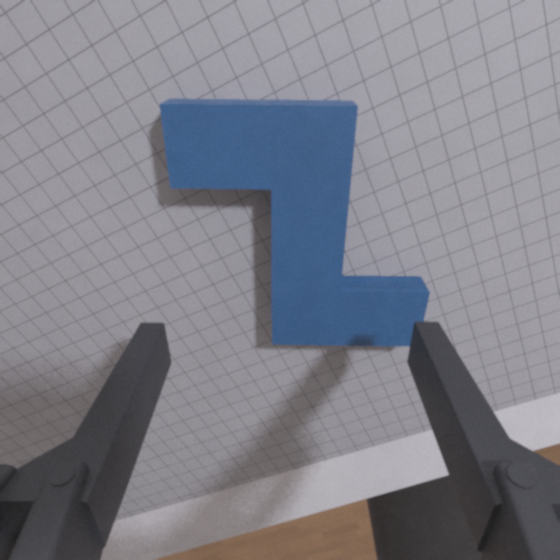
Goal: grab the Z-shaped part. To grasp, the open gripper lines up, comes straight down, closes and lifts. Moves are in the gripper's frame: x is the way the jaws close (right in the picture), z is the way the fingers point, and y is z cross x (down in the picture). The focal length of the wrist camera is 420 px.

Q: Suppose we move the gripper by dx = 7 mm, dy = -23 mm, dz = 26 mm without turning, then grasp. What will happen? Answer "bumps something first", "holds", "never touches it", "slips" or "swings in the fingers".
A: holds

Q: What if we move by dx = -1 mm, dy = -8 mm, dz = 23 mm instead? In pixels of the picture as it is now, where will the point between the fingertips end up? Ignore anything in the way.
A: [284, 282]

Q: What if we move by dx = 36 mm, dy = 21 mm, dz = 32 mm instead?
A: [381, 333]

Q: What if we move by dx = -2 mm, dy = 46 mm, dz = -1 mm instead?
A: [282, 449]
